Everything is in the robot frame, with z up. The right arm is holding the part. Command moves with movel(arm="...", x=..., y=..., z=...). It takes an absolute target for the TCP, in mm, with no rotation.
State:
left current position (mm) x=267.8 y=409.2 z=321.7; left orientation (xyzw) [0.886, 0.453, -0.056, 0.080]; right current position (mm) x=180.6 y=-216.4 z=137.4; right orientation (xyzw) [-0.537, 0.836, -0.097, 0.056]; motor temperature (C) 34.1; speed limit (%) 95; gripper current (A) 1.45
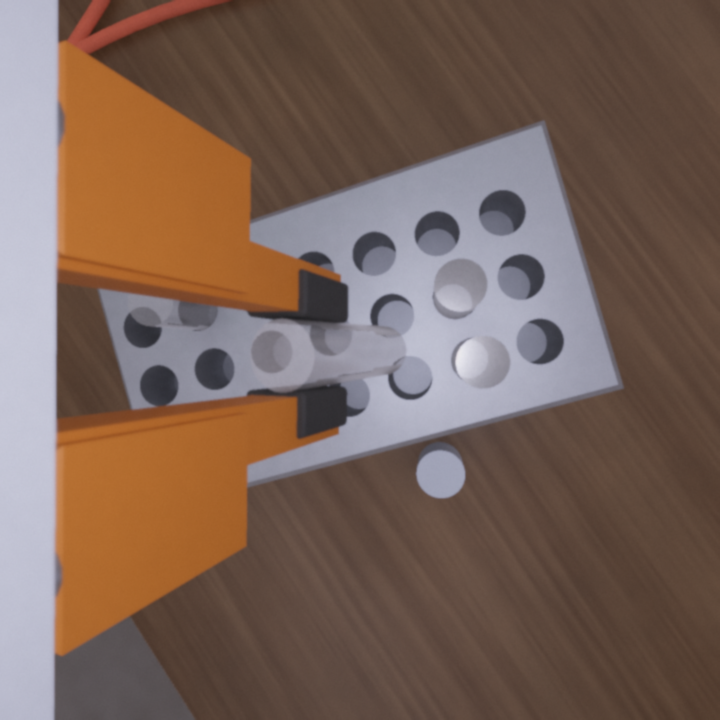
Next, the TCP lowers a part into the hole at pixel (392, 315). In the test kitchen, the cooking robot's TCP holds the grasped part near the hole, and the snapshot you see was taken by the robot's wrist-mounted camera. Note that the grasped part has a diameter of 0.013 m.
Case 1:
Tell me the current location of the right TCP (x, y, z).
x=180.6 y=-216.4 z=137.4
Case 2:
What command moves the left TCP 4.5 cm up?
movel(arm="left", x=267.8, y=409.2, z=366.7)
